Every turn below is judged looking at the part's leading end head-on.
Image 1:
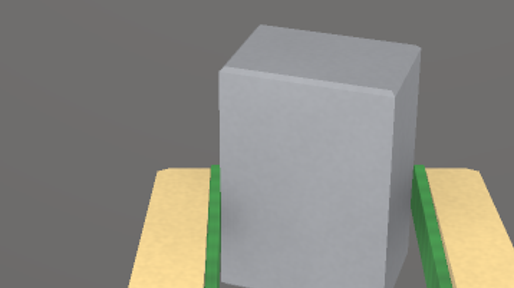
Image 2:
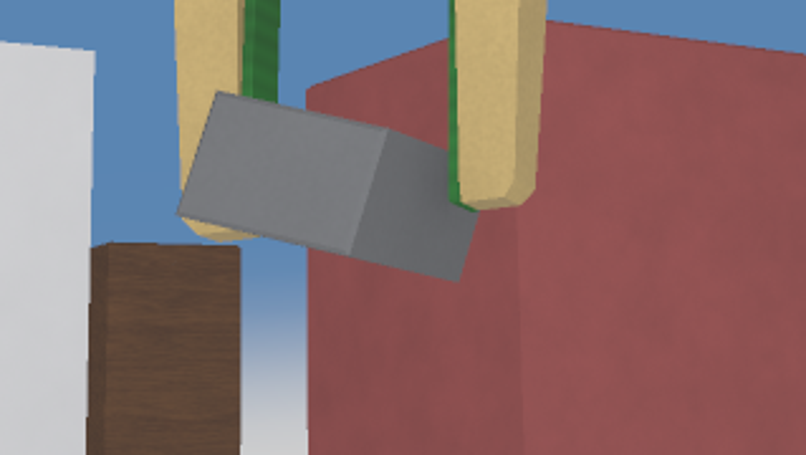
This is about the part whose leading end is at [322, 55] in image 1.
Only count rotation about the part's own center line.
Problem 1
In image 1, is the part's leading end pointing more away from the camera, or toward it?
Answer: Toward

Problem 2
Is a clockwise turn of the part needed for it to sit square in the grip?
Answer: No
